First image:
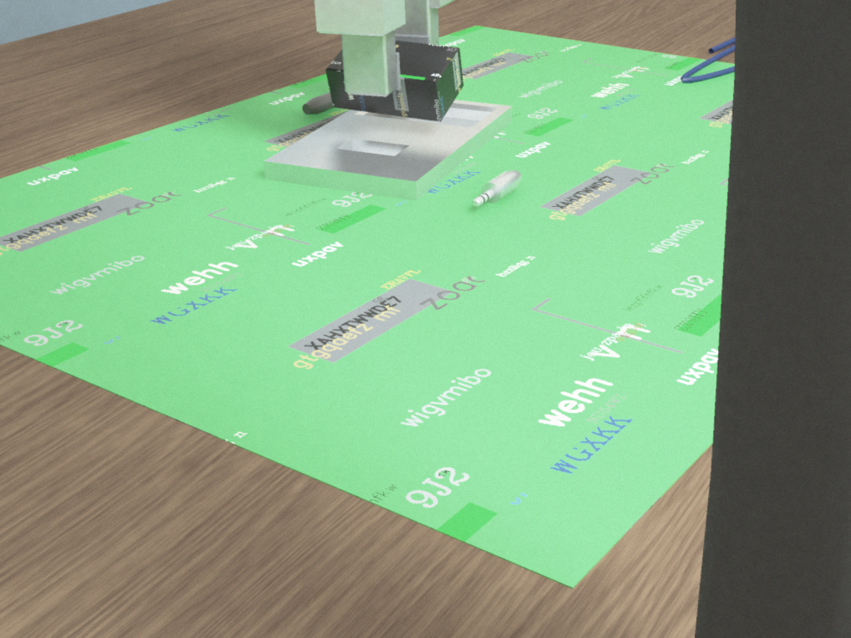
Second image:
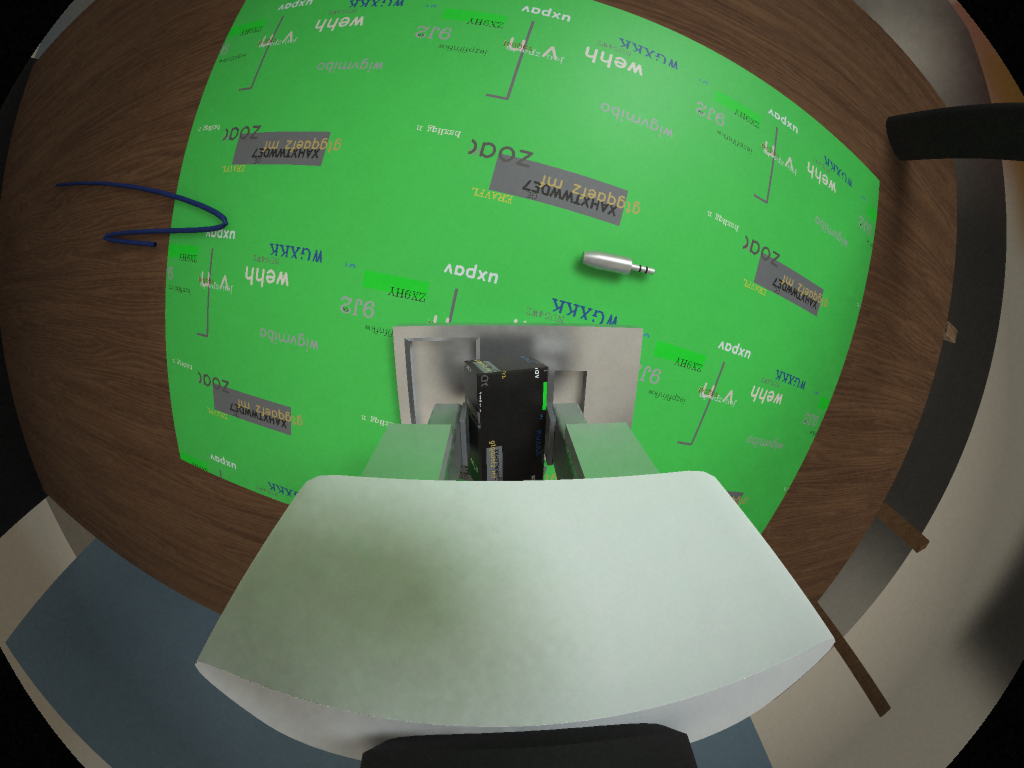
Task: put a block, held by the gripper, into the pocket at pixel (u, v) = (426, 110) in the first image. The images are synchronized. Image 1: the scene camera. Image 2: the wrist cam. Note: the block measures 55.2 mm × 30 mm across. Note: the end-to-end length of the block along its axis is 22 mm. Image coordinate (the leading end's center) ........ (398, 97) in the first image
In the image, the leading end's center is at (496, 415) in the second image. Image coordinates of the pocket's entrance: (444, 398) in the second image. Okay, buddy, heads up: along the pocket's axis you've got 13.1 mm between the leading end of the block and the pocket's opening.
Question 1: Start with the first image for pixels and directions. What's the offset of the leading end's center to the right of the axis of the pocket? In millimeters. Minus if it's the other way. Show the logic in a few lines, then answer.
Leading end at (398, 97), pocket at (426, 110)
Gap along the axis ≈ 13.1 mm
Pushed straight in, it lands at (399, 124)
Its miss has a component of 27.7 px to the left
Scale that way ≈ 2.05 px/mm
Offset = 27.7 / 2.05 = 13.5 mm
Answer: -13.5
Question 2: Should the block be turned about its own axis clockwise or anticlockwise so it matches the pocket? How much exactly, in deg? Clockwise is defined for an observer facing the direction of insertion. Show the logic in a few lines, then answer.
Across its leading end, its midline runs from (347, 91) to (451, 104)
Matched to the pocket, that would run from (347, 91) to (451, 104)
So it's rolled about 0°
Answer: 0 deg
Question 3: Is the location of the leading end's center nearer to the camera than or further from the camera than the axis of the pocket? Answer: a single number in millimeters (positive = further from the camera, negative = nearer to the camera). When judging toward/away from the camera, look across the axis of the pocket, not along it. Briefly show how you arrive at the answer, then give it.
The first image: leading end at (398, 97), pocket at (426, 110)
The second image: leading end at (496, 415), pocket at (444, 398)
Let g be the gap along the axis, d the offset away from the first image's camera, and s the offset to the right in the first image
s ≈ -13.5 mm
In the first image it looks 6.2 mm out along the axis: 0.96 g + 0.28 d = 6.2
In the second image it looks 25.6 mm across the axis (right is positive): -0.7 d - 0.72 s = 25.6
Solving: g = 13.1 mm, d = -22.7 mm
Answer: -22.7
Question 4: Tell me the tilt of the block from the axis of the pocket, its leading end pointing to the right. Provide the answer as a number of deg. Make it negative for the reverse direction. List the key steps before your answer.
Leading end at (398, 97)
10 mm back along its center line: (395, 79)
If it were straight, that would be at (398, 76)
The difference has a component of 2.4 px to the left
At about 2.13 px/mm, that's 2.4 / 2.13 = 1.1 mm
Its back end leans asin(1.1 / 10) = 6° that way, so its leading end points to the right
Answer: 6
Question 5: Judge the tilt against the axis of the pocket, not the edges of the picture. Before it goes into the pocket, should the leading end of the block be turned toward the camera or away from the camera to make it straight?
toward
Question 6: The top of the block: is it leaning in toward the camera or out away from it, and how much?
In toward the camera, 18 degrees
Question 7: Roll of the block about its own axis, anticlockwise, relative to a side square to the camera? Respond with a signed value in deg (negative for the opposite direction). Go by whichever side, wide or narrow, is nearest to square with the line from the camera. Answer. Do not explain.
-28
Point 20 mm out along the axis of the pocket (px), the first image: (426, 70)
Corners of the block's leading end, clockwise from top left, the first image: (359, 75), (461, 87), (440, 121), (335, 107)
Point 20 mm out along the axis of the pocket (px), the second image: (438, 414)
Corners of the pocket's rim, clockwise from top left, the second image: (408, 342), (475, 341), (478, 449), (417, 448)
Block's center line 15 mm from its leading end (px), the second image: (508, 428)
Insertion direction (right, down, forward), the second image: [-0.04, -0.31, 0.95]
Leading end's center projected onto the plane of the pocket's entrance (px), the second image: (496, 404)
